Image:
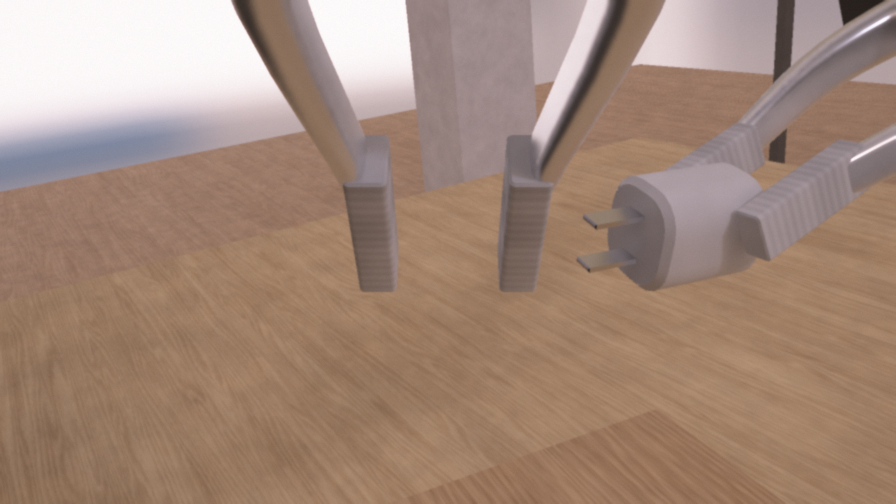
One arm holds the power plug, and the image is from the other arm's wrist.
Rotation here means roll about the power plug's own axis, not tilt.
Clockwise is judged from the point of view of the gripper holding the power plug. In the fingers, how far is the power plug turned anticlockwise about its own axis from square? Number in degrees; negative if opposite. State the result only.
13

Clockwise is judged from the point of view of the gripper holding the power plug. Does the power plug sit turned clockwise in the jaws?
no
